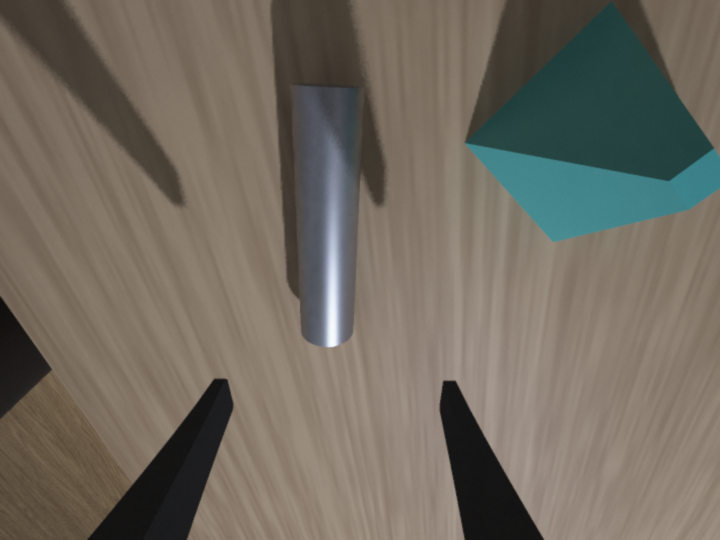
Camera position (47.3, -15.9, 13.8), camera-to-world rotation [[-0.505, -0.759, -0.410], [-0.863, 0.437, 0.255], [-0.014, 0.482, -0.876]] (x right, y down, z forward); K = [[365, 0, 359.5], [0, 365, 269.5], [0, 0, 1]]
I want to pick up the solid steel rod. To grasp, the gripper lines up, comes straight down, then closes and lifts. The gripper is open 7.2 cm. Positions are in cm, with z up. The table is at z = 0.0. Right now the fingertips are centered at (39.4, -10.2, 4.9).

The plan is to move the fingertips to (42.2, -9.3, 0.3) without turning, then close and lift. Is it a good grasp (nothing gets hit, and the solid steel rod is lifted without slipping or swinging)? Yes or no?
Yes

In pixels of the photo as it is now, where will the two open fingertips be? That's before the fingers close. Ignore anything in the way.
(207, 274) and (375, 275)

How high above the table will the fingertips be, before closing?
0.3 cm
